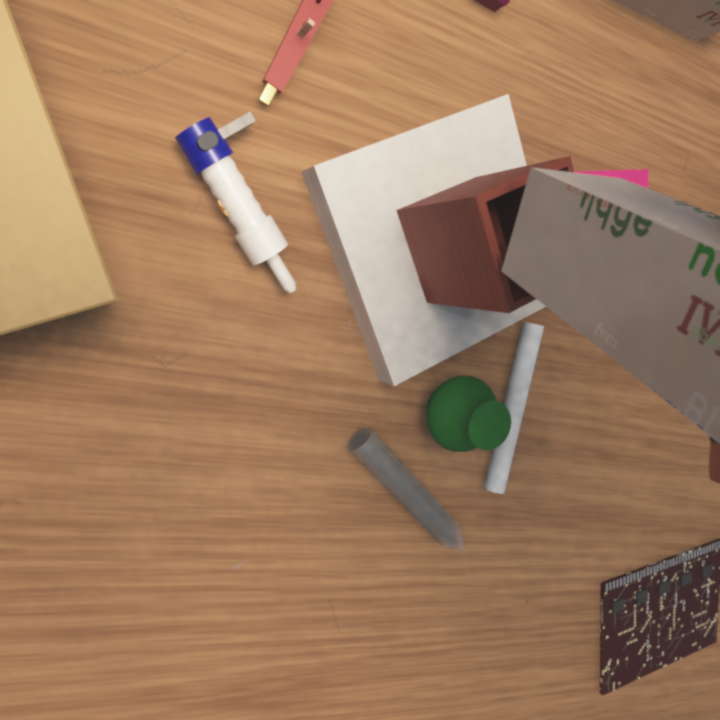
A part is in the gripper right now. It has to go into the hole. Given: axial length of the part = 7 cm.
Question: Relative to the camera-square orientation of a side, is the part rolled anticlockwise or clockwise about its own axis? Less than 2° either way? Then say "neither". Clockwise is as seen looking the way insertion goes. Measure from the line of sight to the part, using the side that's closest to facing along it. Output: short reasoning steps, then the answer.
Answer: Across its tip, its midline runs from [544, 270] to [574, 174]
Square to the camera, that would run from [531, 267] to [587, 179]
So it's rolled about 19° anticlockwise
=> Anticlockwise

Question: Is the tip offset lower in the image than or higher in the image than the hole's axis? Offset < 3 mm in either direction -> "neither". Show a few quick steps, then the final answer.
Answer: Tip at [559, 224], hole at [540, 234]
Gap along the axis ≈ 7.7 mm
Pushed straight in, it lands at [537, 226]
Its miss has a component of 8.5 px toward the top of the picture
Scale that way ≈ 4.06 px/mm
Offset = 8.5 / 4.06 = 2.1 mm
=> neither

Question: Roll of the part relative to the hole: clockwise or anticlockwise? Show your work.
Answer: Across its tip, its midline runs from [544, 270] to [574, 174]
Matched to the hole, that would run from [561, 267] to [556, 177]
So it's rolled about 24° clockwise
=> Clockwise

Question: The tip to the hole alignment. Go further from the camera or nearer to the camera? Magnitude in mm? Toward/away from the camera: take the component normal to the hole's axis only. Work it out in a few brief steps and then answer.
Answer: Tip at [559, 224], hole at [540, 234]
Gap along the axis ≈ 7.7 mm
Pushed straight in, it lands at [537, 226]
Its miss has a component of 3.3 px nearer to the camera
Scale that way ≈ 3.19 px/mm
Offset = 3.3 / 3.19 = 1.0 mm
=> Further, 1.0 mm

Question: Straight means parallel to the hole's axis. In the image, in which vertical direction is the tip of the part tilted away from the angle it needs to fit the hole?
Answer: Up

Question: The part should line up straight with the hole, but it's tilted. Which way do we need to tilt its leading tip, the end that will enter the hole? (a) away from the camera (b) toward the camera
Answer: b

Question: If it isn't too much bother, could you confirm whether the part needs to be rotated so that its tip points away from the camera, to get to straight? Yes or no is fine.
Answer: No
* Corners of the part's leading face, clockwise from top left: [531, 169], [616, 179], [583, 272], [503, 268]
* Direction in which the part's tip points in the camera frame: [-0.27, -0.49, 0.83]
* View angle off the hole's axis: 40°
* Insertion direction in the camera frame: [-0.40, -0.15, 0.90]
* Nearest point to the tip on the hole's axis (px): [562, 233]
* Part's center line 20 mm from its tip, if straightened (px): [626, 219]
